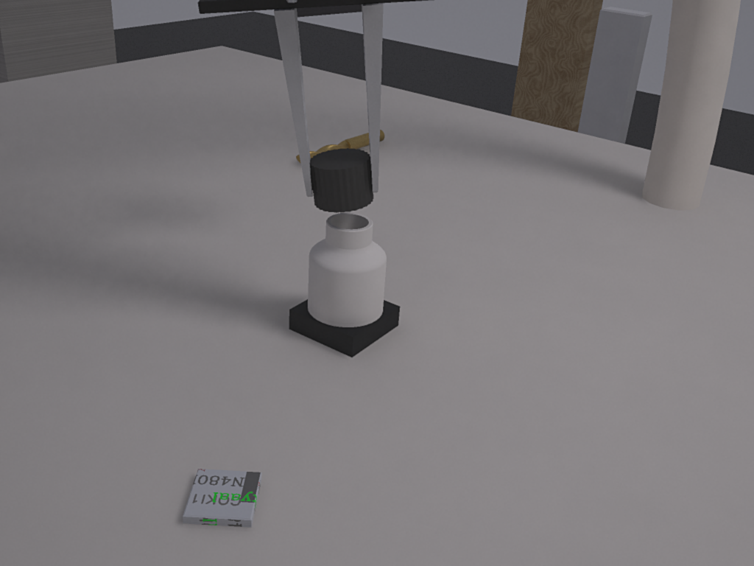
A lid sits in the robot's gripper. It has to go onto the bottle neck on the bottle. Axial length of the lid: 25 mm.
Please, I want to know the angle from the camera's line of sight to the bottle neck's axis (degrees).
67 deg

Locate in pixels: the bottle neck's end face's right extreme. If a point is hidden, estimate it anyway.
(372, 222)

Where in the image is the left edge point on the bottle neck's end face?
(327, 220)

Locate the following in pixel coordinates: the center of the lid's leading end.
(344, 200)

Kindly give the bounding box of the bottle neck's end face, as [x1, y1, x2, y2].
[327, 212, 372, 230]

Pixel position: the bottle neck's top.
(349, 221)

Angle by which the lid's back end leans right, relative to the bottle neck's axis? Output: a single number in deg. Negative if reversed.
-8

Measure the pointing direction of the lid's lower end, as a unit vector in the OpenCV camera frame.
[0.08, 0.87, 0.48]

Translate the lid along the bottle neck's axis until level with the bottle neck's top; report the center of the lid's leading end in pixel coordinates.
(343, 222)

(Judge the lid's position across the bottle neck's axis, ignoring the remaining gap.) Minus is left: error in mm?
-3.7 mm

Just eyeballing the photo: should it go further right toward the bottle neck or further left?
It should go further right.

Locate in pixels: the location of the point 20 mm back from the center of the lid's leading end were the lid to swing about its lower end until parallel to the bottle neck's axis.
(345, 166)

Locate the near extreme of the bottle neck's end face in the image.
(349, 230)
